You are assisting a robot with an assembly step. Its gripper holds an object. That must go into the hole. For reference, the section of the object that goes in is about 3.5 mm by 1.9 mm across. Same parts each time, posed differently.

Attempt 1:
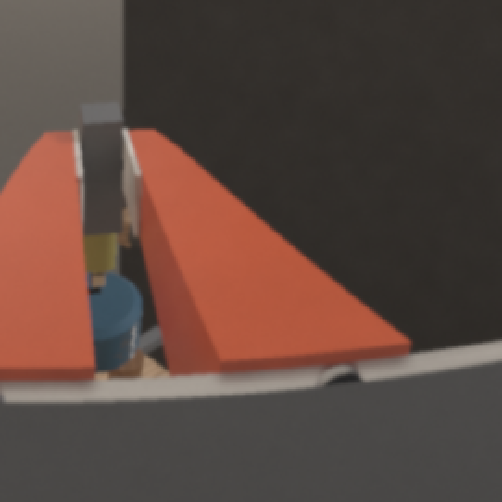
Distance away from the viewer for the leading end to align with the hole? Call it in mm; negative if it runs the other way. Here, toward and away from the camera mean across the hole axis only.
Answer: 0.3
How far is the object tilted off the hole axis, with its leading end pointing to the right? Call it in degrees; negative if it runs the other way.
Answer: 0.0
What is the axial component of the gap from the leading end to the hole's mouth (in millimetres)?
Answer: 2.9

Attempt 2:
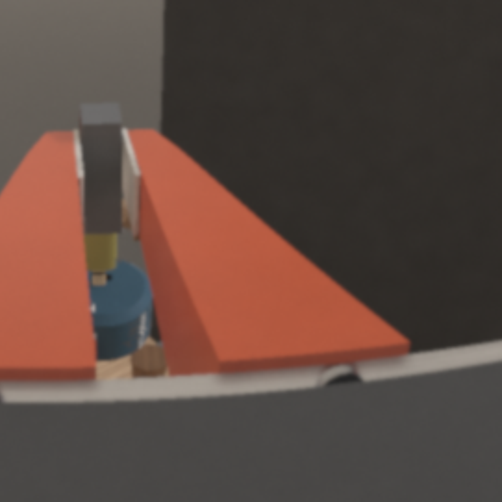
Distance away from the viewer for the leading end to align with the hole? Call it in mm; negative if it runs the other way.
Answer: 2.0
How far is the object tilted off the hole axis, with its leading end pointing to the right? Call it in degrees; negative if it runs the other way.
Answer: -0.2
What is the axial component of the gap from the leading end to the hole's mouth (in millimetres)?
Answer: 0.2

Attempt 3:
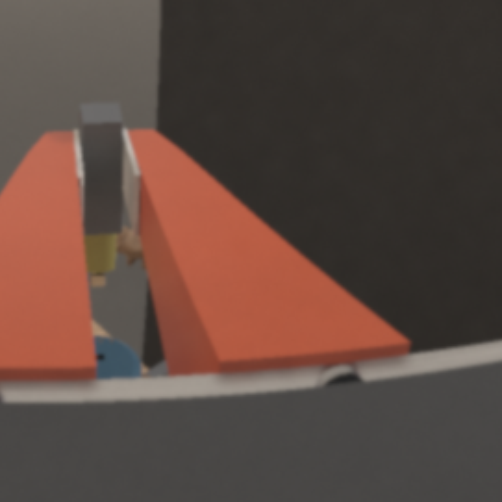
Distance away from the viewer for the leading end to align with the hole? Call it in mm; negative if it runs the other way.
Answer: -0.7
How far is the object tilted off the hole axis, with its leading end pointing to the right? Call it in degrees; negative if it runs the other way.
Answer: 0.0
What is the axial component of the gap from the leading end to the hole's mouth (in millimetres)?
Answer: 29.4

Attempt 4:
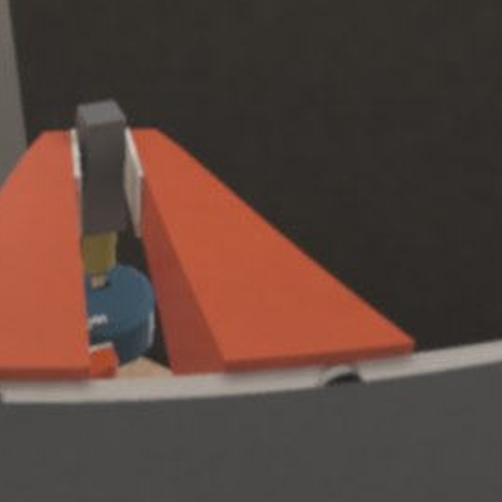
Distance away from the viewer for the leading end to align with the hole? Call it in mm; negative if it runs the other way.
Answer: -0.2
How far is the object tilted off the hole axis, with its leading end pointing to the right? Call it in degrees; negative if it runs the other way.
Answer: -2.6
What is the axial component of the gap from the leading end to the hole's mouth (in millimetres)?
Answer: 0.2
